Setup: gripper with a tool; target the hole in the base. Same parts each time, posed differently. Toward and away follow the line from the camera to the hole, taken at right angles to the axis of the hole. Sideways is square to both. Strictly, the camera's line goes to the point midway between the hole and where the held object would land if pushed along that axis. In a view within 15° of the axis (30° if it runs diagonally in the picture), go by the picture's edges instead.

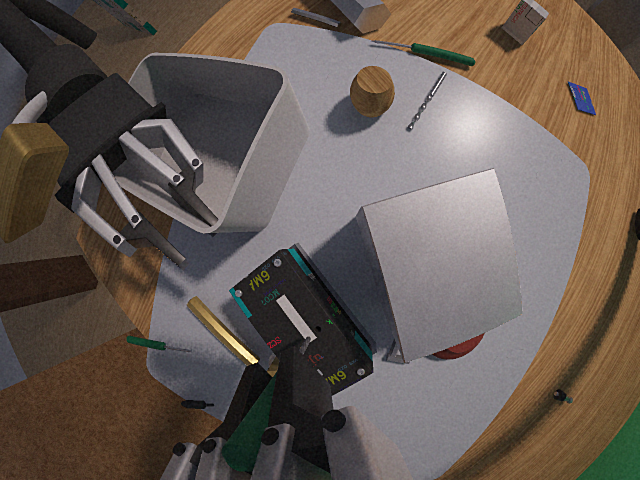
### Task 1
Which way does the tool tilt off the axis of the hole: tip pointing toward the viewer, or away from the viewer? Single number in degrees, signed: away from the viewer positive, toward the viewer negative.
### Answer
4
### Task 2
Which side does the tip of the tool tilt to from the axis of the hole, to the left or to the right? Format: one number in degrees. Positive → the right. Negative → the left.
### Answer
-1
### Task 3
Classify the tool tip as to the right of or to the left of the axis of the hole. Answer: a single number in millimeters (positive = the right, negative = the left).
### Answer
-2.0
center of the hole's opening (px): (317, 329)

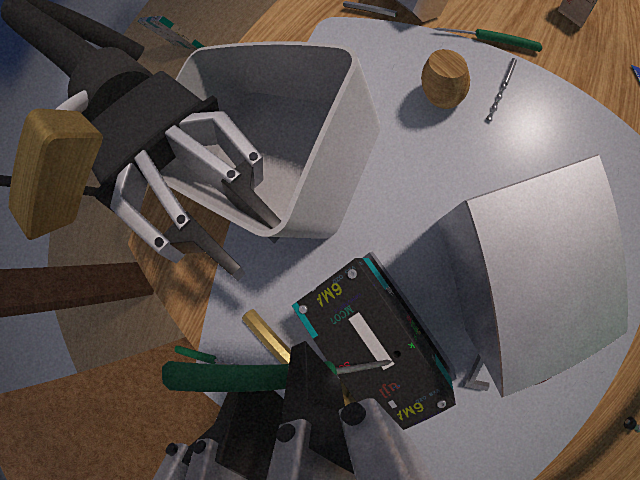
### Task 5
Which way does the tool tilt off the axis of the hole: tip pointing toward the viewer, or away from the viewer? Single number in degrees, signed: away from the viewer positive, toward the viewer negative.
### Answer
3
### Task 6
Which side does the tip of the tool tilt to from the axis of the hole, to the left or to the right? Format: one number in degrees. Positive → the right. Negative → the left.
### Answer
34
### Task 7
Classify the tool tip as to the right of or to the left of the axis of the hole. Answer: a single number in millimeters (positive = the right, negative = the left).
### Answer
-0.9
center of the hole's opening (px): (396, 354)

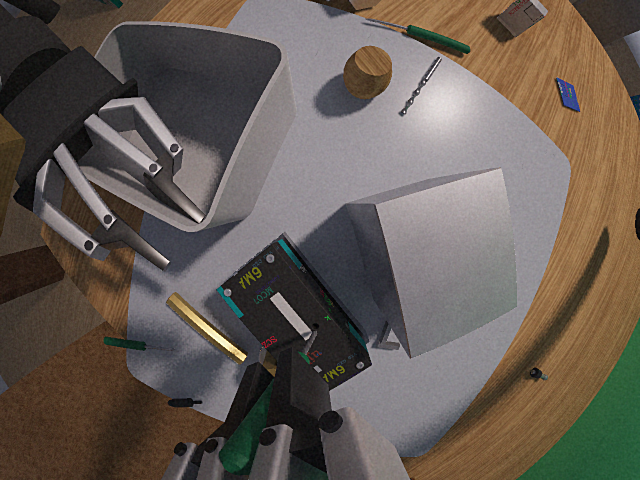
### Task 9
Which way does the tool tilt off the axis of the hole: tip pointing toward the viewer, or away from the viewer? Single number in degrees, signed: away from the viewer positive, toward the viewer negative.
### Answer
4
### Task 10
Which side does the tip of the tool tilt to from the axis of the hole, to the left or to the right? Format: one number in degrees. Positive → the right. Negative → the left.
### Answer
9
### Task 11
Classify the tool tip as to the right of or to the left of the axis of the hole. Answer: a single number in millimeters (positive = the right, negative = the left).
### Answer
0.6
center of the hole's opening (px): (315, 326)

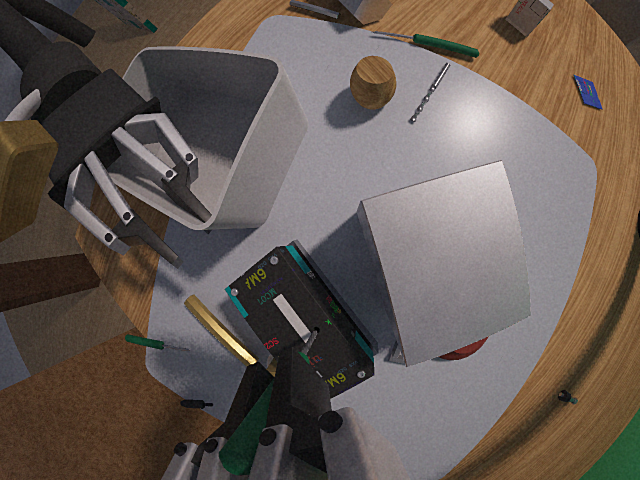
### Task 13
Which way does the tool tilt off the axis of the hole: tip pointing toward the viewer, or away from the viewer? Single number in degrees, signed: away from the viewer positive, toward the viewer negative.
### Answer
0
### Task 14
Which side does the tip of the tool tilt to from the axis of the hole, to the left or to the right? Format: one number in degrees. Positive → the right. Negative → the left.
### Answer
0
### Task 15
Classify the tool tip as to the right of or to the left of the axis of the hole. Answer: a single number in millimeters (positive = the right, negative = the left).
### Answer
0.1
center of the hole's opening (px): (316, 330)

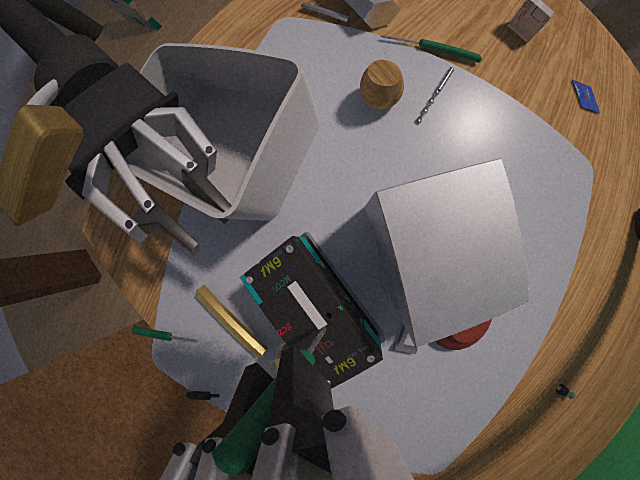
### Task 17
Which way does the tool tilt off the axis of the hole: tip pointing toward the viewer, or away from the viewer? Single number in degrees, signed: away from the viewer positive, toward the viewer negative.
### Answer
-4
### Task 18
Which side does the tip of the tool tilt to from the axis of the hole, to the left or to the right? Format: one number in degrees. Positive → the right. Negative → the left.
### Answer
3
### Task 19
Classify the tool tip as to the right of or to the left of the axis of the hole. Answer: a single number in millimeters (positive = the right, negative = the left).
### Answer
1.1
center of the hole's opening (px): (328, 316)
